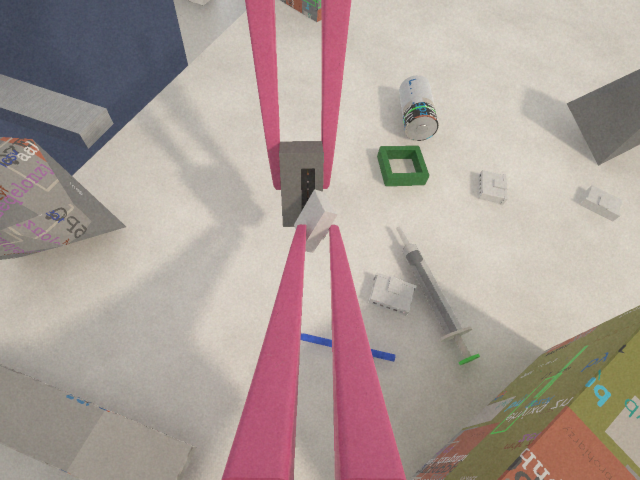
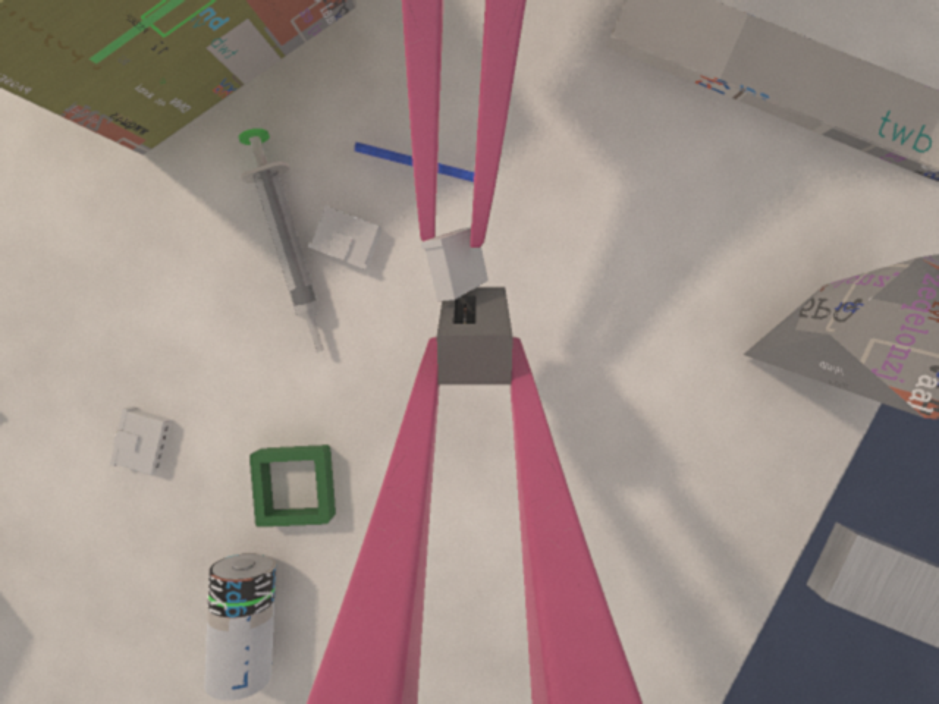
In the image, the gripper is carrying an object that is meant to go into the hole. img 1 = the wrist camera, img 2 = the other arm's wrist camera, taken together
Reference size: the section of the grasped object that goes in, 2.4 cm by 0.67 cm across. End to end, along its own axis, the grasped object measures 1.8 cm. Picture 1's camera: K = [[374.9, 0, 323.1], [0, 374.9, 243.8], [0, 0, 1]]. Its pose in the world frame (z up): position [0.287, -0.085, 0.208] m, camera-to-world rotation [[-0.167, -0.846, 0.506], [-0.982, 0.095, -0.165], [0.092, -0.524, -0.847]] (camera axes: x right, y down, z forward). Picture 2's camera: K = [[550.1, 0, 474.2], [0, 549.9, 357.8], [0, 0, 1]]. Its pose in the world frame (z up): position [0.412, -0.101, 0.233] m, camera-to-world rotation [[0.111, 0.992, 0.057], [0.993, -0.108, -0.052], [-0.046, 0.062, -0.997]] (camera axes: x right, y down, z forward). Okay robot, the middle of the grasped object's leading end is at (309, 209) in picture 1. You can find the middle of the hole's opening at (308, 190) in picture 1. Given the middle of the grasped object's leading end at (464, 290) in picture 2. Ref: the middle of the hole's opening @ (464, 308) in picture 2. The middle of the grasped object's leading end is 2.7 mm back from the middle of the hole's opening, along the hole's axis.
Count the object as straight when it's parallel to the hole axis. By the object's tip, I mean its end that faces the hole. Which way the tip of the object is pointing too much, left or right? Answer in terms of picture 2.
It points too much to the right.
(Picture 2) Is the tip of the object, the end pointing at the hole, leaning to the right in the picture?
Yes
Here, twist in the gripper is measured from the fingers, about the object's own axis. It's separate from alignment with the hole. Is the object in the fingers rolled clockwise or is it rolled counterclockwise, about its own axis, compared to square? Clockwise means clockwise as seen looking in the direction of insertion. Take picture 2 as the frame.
Clockwise
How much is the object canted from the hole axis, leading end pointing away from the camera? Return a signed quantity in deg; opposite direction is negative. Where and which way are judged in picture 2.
-9
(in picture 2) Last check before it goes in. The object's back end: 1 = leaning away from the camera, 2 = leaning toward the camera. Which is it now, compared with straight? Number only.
1
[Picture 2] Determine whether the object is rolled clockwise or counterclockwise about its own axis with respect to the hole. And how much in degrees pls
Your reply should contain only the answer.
26 degrees clockwise
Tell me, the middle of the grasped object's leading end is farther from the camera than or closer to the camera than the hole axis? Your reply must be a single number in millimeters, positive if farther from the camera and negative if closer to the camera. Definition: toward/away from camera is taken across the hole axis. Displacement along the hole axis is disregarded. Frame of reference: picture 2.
+9.1
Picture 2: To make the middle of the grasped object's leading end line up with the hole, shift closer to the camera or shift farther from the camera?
Closer
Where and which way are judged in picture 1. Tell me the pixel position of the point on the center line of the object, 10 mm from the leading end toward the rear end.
(314, 221)
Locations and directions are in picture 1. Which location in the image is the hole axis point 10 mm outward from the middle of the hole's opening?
(308, 200)
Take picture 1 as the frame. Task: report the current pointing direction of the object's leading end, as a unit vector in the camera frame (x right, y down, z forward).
[-0.27, -0.68, 0.68]
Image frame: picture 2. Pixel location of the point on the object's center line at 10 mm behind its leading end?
(457, 260)
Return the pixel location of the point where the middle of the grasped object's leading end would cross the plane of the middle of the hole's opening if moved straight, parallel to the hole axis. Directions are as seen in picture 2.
(464, 298)
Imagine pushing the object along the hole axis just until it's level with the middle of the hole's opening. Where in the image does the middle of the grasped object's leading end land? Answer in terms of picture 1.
(308, 206)
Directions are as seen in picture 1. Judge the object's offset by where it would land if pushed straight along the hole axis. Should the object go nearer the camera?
Yes
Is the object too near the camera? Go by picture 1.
No
